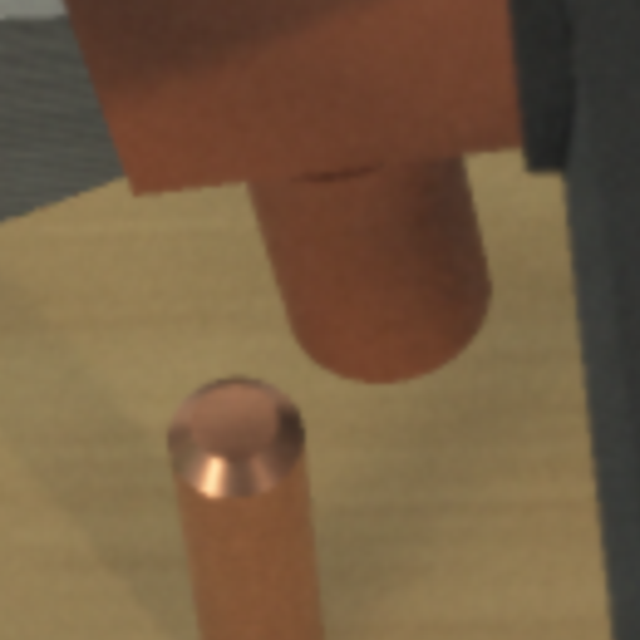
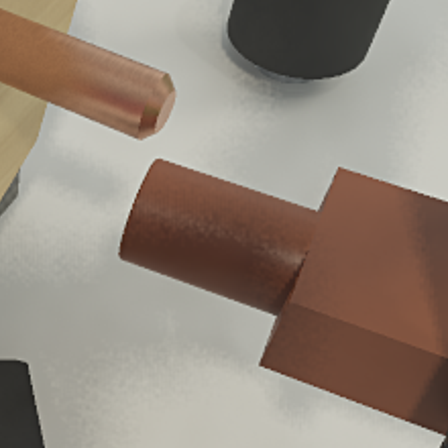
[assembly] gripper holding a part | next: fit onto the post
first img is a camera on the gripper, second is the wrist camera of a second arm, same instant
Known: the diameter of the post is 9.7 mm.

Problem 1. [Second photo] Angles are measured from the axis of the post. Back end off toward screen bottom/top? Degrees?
Toward screen top, 4°
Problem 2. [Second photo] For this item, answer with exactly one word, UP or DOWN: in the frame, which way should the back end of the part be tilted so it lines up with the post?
DOWN
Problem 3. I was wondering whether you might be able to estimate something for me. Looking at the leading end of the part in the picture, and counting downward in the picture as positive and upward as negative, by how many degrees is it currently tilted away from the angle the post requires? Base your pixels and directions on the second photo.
+4°
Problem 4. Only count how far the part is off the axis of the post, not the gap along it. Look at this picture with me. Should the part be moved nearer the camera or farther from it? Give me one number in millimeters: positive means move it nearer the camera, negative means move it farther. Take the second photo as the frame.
-3 mm
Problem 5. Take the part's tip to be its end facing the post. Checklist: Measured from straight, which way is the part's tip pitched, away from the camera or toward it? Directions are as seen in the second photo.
The tip is pitched 6° toward the camera.
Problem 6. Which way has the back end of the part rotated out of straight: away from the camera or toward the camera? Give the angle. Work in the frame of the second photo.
Away from the camera, 6°
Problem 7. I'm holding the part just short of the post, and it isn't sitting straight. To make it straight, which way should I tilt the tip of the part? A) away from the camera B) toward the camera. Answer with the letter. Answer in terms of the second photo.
A
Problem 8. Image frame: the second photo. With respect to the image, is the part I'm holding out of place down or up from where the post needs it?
down
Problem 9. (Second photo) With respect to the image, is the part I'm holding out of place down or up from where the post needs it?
down
